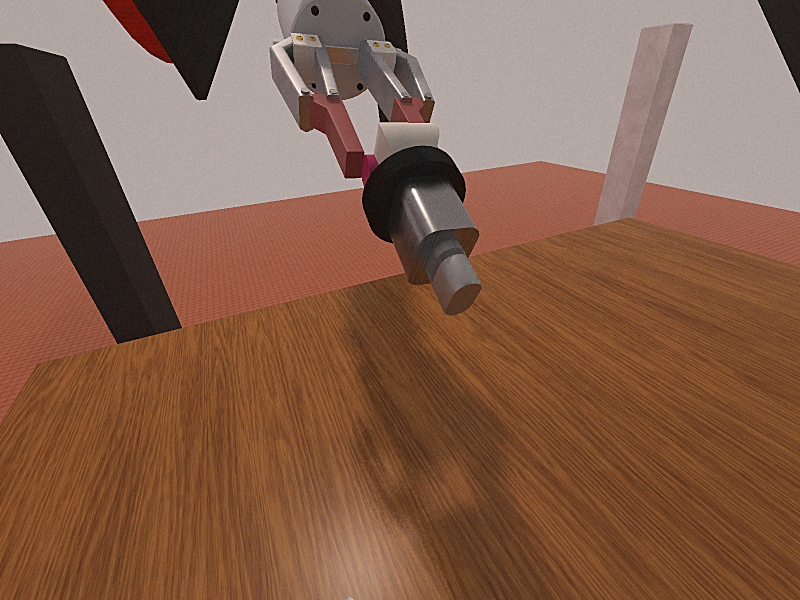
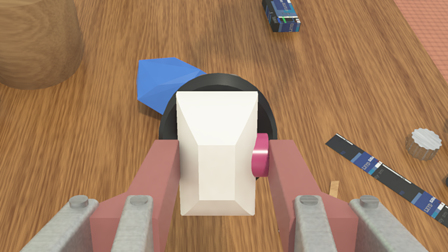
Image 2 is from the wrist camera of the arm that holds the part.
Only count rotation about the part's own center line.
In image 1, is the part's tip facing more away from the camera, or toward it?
toward

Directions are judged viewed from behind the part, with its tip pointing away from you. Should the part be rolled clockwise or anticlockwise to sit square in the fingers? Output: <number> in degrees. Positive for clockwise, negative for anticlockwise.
0
